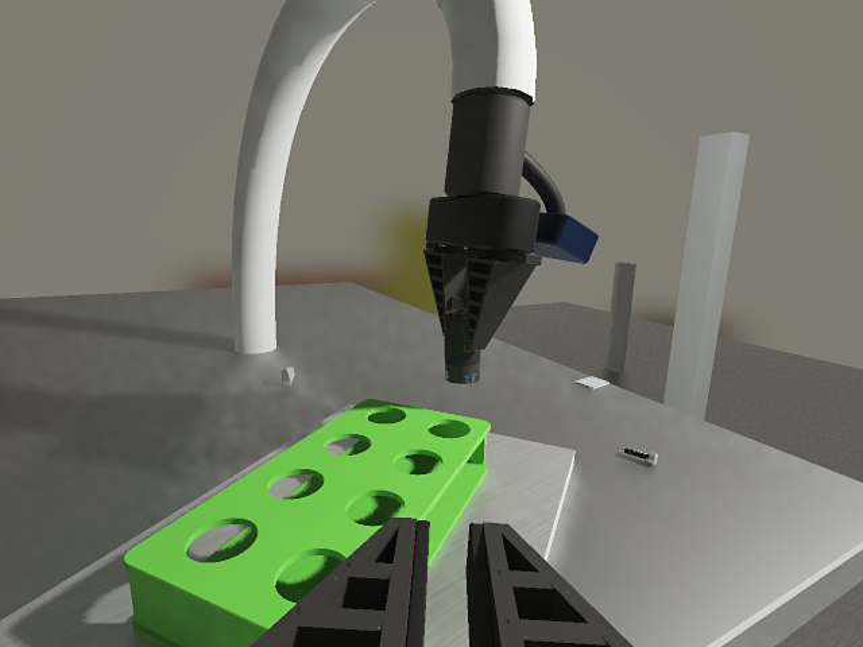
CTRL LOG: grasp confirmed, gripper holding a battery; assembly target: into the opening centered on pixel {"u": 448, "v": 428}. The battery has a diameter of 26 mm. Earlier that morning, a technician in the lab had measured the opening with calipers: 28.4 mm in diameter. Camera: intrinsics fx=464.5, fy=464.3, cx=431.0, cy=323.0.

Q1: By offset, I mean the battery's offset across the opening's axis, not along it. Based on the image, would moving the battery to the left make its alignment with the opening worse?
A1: No
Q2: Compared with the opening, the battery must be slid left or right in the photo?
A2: Left
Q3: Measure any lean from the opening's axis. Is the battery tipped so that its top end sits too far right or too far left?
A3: left
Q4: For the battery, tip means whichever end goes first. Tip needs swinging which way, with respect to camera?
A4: Away from the camera.
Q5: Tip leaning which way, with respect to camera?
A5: Toward the camera.
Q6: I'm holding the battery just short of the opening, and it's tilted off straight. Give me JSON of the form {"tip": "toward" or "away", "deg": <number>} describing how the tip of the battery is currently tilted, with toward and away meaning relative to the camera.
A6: {"tip": "toward", "deg": 5}
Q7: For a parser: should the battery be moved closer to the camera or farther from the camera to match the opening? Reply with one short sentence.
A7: It should be moved closer to the camera.
